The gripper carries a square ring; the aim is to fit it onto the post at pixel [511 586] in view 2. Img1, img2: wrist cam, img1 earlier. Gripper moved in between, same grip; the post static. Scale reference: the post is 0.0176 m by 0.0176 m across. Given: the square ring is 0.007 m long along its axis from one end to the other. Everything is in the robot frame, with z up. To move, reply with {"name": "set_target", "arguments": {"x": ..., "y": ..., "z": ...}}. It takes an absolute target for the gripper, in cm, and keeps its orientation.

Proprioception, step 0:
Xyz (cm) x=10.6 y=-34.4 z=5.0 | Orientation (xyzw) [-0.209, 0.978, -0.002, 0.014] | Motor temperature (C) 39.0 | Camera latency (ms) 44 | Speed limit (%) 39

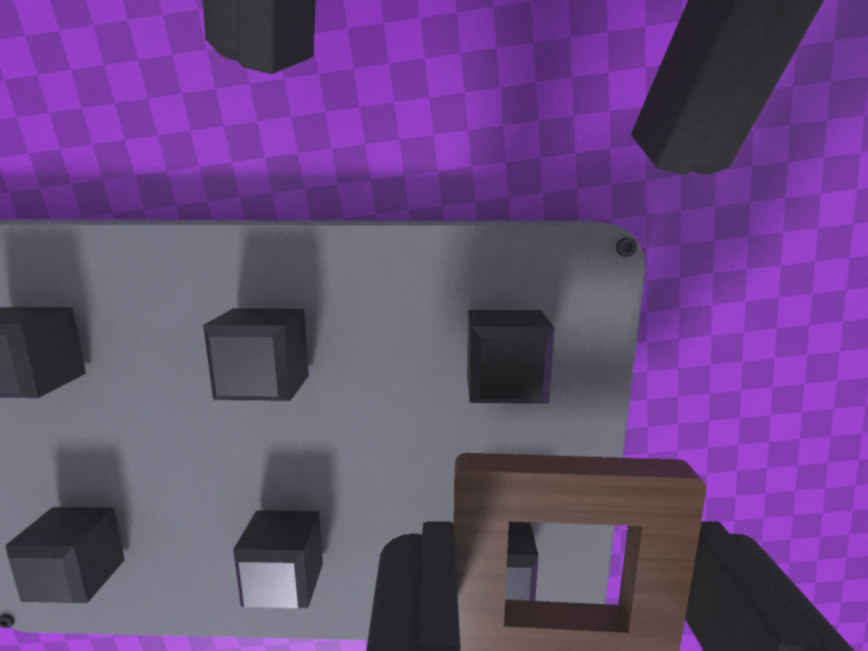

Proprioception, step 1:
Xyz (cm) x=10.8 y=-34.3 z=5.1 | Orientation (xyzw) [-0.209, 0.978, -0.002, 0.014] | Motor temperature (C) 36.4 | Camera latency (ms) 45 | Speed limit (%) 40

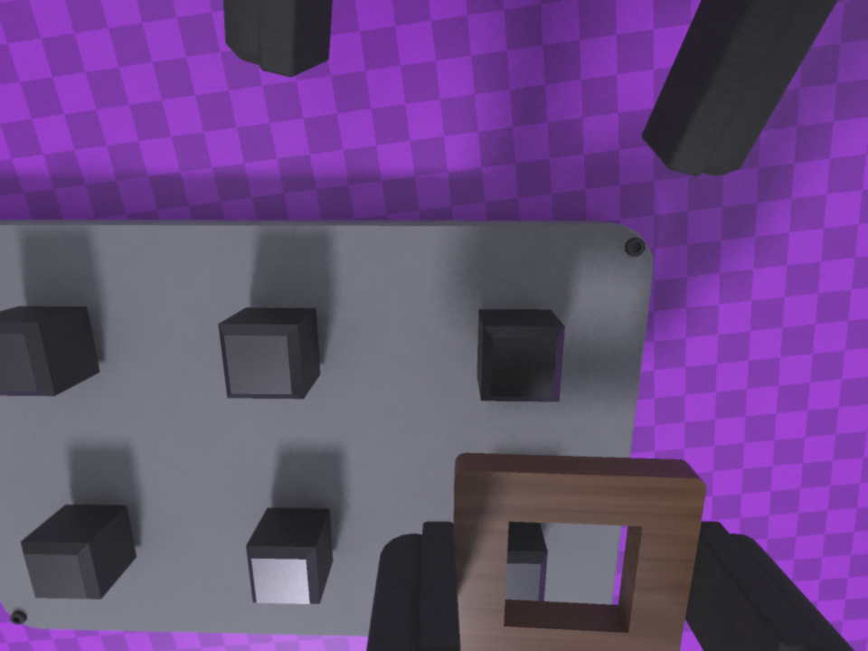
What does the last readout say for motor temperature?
36.4 C
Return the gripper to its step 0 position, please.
{"name": "set_target", "arguments": {"x": 10.6, "y": -34.4, "z": 5.0}}
